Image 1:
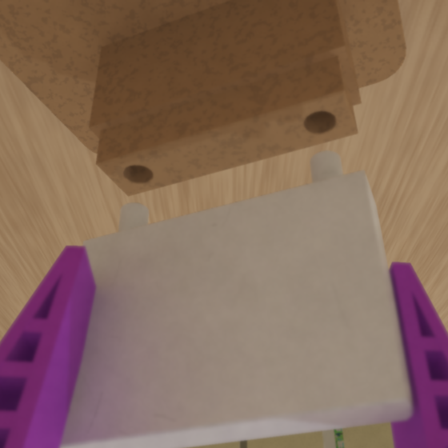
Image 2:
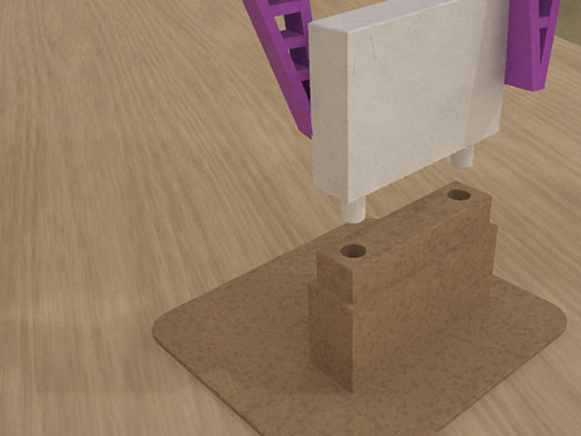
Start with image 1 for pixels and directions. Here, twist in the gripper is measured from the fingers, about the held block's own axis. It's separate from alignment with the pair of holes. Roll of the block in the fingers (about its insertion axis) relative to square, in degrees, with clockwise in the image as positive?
-23°
